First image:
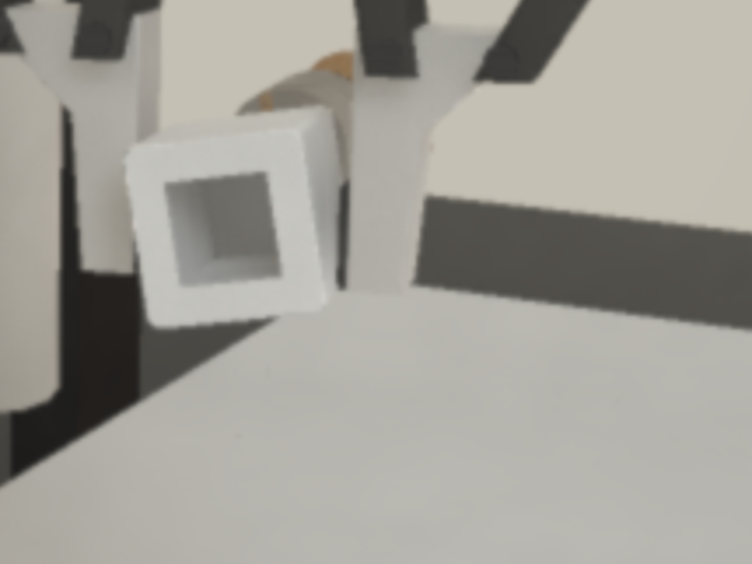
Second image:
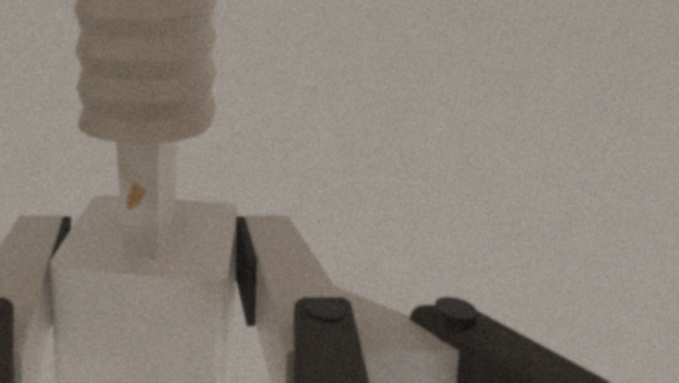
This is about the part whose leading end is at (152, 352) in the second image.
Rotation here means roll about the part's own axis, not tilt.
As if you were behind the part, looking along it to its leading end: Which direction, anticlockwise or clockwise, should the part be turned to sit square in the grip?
anticlockwise
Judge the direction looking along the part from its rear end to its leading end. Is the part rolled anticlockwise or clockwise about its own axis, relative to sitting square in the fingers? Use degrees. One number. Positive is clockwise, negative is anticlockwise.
10
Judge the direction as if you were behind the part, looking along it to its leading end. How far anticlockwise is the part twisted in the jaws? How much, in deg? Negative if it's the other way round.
-10
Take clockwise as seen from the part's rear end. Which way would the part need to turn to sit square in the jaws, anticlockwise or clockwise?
anticlockwise
